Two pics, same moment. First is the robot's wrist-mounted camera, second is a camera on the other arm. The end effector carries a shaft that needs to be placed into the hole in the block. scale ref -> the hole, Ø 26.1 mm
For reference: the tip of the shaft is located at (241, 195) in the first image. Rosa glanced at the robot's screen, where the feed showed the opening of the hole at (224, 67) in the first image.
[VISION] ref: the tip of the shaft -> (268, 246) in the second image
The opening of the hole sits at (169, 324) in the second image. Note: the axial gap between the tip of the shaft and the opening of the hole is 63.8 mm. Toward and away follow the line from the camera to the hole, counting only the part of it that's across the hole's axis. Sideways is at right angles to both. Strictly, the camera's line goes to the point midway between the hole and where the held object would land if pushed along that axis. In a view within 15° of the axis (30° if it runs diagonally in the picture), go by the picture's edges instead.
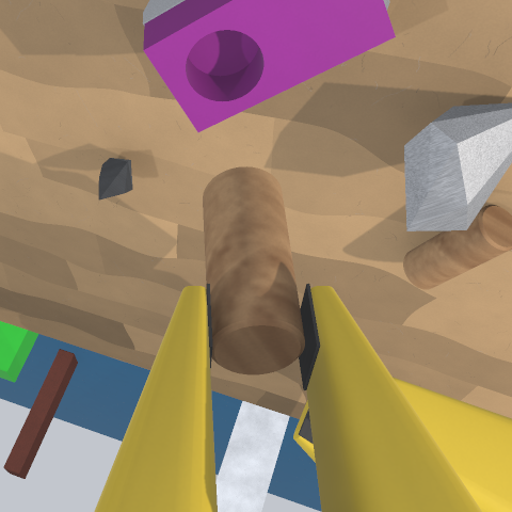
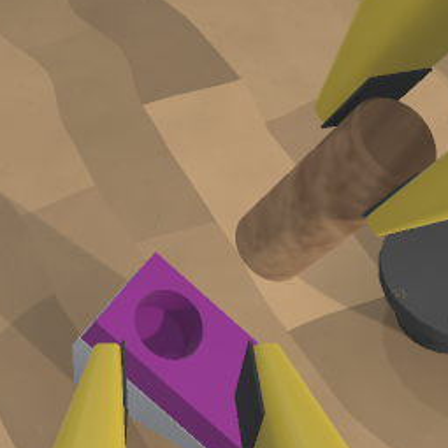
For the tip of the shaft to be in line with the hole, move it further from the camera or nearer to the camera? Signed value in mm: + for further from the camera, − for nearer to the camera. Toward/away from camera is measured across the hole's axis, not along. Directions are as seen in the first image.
+0.3
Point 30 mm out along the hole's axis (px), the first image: (229, 122)
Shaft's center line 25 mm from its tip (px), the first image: (248, 263)
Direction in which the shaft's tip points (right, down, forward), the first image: [0.00, -0.79, 0.61]
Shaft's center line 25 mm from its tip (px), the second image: (322, 201)
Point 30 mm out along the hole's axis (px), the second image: (208, 290)
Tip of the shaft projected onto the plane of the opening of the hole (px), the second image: (172, 327)
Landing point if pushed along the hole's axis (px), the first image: (229, 65)
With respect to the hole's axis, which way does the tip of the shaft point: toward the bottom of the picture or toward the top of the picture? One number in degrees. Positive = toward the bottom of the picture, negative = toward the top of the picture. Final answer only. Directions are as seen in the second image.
0
